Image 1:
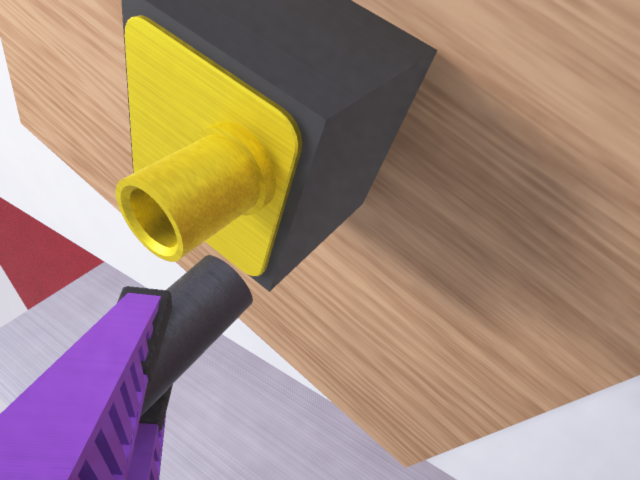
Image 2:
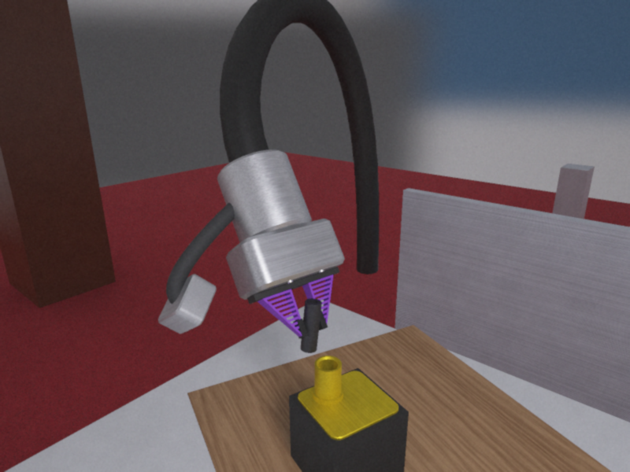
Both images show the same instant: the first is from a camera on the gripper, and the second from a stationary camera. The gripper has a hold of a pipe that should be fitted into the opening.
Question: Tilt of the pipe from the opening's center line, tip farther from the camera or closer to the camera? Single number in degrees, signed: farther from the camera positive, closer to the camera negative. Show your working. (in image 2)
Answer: If it were straight, the pipe would be seen about 56° from end-on
It's seen about 60° from end-on
Its tail end leans 60 - 56 = 4° farther from the camera, so its tip points closer to the camera
Answer: -4
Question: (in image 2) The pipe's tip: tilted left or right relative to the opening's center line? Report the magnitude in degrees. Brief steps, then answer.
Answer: Tip at (308, 348)
30 mm back along its center line: (311, 318)
If it were straight, that would be at (308, 319)
The difference has a component of 3.5 px right
At about 1.13 px/mm, that's 3.5 / 1.13 = 3.1 mm
Its tail end leans asin(3.1 / 30) = 6° that way, so its tip points left
Answer: Left, 6°
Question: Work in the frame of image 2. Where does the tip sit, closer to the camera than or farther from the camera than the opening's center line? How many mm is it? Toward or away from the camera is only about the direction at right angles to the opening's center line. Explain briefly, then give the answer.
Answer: Image 2: tip at (308, 348), opening at (328, 363)
Image 1: tip at (227, 281), opening at (148, 222)
Let g be the gap along the axis, d the offset away from image 2's camera, and s the offset to the right in image 2
s ≈ -17.2 mm
In image 2 it looks 12.8 mm out along the axis: 0.81 g + 0.58 d + 0.01 s = 12.8
In image 1 it looks 20.2 mm across the axis (down is positive): 1.0 d + 0.04 s = 20.2
Solving: g = 1.1 mm, d = 20.9 mm
Answer: Farther, 20.9 mm
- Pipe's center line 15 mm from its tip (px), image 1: (176, 328)
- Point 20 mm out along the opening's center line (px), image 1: (74, 267)
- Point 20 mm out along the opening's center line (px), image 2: (328, 343)
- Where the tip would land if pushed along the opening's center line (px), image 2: (308, 349)
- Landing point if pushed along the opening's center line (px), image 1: (230, 278)
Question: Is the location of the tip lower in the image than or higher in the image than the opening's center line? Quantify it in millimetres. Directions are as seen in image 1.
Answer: Lower, 21.9 mm
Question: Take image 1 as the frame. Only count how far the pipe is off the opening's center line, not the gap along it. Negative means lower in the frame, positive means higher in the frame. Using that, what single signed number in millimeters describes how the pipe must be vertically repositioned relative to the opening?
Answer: +21.9 mm
